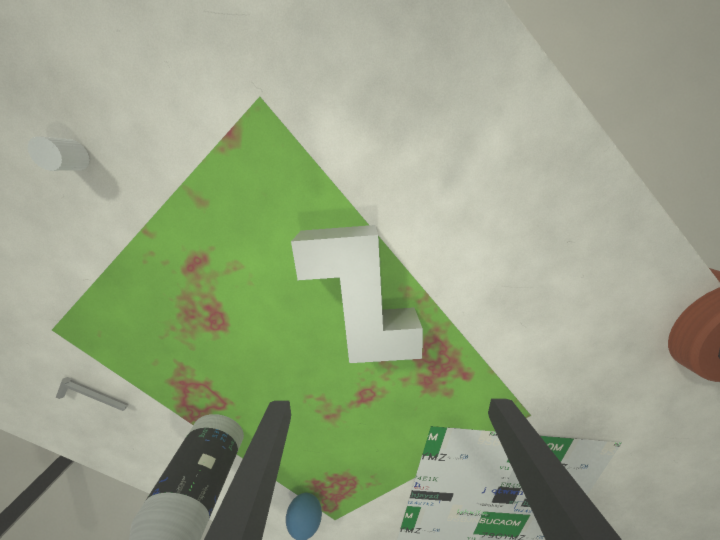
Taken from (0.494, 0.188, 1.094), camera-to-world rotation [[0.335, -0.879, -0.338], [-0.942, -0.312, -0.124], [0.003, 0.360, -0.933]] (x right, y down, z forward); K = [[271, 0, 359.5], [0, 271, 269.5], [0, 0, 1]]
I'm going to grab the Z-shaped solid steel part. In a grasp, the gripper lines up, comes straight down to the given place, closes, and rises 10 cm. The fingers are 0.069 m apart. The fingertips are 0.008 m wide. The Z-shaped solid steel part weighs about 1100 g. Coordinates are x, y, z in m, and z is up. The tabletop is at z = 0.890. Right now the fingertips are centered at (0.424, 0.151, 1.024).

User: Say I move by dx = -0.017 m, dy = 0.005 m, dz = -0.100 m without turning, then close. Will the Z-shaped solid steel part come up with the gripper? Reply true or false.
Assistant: false
